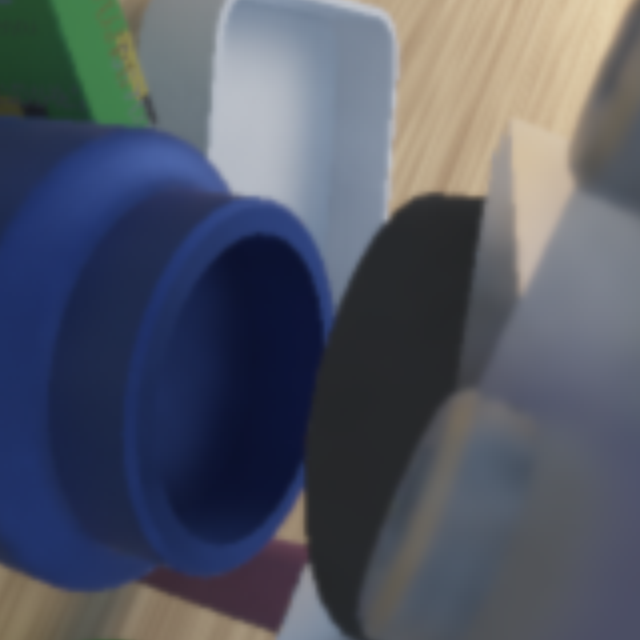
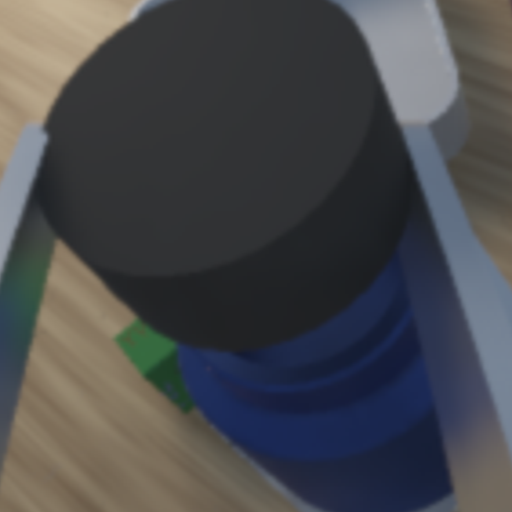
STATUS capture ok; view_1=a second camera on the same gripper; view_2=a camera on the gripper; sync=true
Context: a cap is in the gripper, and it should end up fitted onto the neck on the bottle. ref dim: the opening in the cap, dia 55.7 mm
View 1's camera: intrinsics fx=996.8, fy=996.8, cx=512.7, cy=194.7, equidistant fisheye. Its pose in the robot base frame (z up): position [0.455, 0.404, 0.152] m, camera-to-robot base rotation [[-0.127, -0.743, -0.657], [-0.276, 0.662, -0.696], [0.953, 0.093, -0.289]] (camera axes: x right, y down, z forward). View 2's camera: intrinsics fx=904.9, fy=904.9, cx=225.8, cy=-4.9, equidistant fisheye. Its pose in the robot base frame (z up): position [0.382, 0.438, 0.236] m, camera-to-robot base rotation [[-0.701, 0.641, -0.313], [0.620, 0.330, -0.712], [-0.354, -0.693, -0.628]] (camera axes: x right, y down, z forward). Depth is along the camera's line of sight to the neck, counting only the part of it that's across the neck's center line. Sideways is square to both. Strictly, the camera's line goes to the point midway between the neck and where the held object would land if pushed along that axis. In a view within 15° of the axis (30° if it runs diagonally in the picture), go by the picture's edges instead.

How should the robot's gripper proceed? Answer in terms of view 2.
It's lined up and straight, so guide it straight on.
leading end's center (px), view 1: [413, 420]
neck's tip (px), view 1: [250, 391]
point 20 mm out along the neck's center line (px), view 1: [379, 417]
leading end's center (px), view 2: [253, 203]
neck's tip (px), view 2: [296, 266]
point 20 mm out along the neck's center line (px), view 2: [264, 216]
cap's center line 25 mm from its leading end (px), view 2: [201, 122]
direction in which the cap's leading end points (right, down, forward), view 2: [0.36, 0.69, 0.63]
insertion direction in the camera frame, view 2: [0.35, 0.69, 0.63]
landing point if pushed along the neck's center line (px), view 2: [294, 267]
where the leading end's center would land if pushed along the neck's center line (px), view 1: [250, 388]
